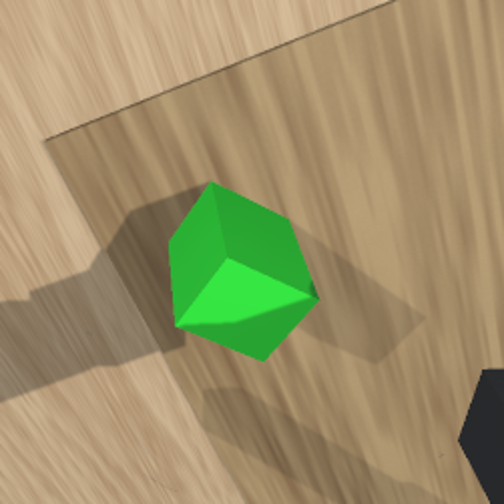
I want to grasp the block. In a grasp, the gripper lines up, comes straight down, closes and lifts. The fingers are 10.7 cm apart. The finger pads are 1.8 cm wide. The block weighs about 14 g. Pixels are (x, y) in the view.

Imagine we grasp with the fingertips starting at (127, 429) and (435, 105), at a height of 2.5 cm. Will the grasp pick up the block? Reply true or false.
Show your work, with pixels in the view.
Way in: clear.
The fingers overlap it by 0.6 cm from their tips.
Width at the pads: 2.0 cm
Once gripped, the pads press on it head-on.
Weight: about 14 g
Center of mass: (236, 268), 0.3 cm horizontally from the middle of where it's gripped
The pads can hold that.
Answer: true
